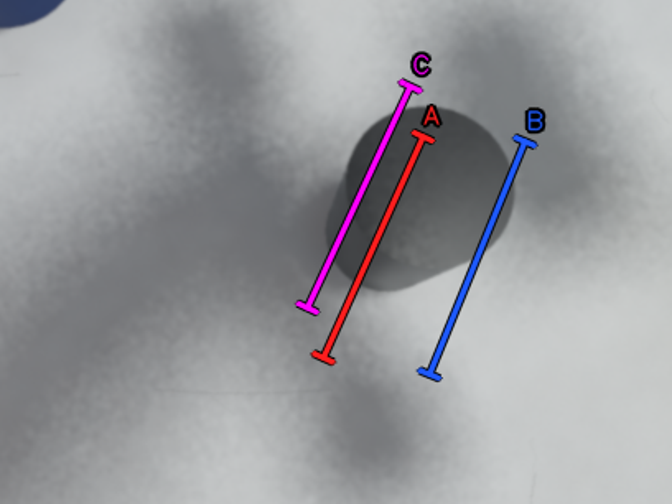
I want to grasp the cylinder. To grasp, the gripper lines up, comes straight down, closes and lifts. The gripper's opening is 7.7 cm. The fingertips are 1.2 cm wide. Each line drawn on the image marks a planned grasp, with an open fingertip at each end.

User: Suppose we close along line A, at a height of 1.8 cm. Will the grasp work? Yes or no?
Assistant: Yes
